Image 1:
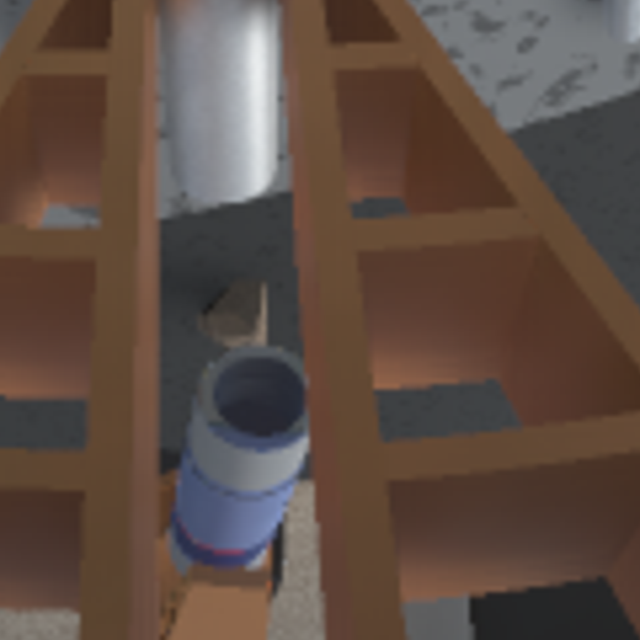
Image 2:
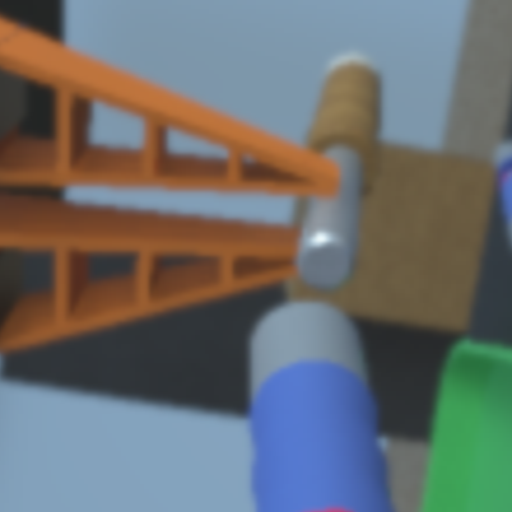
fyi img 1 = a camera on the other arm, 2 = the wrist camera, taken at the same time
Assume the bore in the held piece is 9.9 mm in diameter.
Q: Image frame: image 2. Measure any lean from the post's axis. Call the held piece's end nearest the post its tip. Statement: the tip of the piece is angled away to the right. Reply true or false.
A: false

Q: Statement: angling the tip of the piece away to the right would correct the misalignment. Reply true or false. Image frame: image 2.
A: true
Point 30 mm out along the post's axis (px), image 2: [314, 342]
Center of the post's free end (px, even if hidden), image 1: [223, 169]
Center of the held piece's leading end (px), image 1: [260, 395]

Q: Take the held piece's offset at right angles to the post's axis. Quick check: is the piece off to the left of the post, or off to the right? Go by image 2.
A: It's off to the left.
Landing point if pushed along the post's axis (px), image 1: [259, 176]

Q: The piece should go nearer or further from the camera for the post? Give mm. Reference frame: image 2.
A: Further, 3.0 mm.

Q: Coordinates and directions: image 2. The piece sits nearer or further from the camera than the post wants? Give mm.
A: Nearer, 3.0 mm.
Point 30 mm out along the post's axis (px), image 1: [229, 347]
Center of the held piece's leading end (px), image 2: [305, 349]
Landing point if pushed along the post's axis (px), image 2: [322, 245]

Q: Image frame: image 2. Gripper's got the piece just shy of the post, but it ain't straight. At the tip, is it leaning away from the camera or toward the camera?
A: Toward

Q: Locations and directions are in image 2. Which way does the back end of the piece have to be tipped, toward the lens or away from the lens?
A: Toward the lens
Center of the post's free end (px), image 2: [325, 264]
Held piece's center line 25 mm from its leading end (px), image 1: [239, 469]

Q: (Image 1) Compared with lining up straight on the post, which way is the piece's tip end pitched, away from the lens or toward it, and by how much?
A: Toward the lens, 7°
